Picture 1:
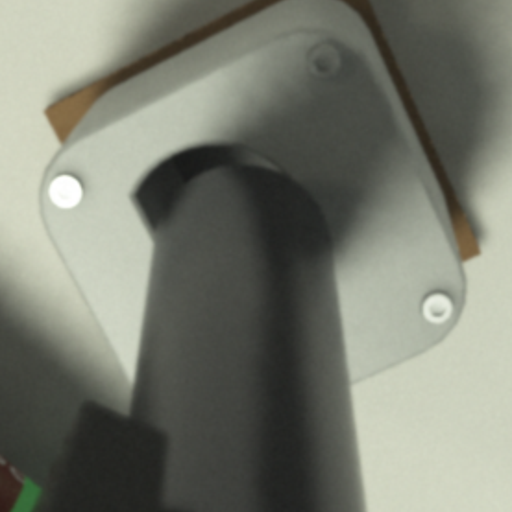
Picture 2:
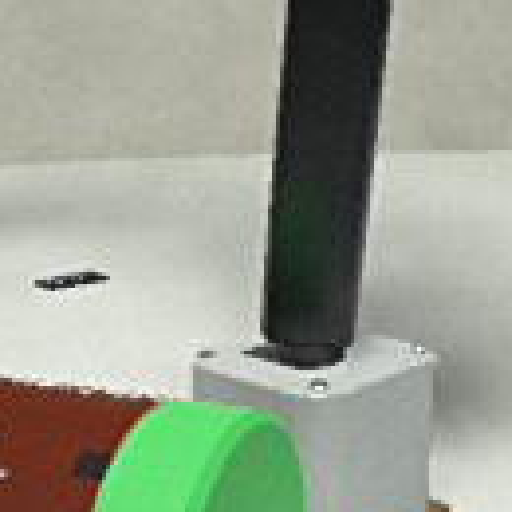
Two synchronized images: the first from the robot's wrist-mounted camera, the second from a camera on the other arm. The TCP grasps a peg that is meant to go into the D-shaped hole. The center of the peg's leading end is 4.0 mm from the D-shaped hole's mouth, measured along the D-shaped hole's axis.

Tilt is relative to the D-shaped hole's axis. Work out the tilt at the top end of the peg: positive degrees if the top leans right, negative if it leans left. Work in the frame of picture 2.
+5°

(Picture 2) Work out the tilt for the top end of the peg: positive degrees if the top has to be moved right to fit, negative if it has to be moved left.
-5°

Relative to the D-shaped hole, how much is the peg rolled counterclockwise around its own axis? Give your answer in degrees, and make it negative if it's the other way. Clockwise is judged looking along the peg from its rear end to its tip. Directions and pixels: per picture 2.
38

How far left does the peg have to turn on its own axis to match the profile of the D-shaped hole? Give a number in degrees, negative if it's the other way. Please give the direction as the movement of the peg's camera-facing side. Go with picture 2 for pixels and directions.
38

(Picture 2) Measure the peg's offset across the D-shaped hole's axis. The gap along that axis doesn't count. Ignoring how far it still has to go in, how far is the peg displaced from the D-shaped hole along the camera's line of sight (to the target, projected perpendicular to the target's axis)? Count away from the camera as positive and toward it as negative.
+1.0 mm

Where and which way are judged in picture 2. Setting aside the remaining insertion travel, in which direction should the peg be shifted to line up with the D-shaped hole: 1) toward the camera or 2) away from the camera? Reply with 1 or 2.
1

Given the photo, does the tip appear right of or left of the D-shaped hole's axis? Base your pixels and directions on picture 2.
Right

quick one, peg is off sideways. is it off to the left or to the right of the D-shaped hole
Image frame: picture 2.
to the right

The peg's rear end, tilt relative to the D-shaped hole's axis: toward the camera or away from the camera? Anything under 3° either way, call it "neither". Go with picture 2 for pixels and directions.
Toward

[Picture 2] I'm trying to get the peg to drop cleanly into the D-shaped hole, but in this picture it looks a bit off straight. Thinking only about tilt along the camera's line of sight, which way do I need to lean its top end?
Away from the camera

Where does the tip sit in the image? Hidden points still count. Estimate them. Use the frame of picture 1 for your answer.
x=242, y=248

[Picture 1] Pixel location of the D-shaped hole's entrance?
x=216, y=238

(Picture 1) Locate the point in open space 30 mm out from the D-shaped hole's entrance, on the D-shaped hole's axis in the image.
x=200, y=299

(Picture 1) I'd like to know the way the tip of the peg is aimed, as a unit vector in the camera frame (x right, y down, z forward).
[0.00, -0.51, 0.86]

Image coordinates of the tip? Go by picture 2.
x=306, y=337

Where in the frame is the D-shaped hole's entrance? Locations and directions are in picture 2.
x=291, y=354

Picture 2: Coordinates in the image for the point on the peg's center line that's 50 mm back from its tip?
x=326, y=135

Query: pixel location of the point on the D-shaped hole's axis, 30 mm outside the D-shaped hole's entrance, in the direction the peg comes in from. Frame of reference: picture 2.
x=292, y=233

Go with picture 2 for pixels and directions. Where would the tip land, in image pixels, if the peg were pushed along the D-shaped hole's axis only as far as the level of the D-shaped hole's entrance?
x=306, y=353

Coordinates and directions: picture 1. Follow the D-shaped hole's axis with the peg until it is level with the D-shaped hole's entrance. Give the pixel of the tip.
x=244, y=241
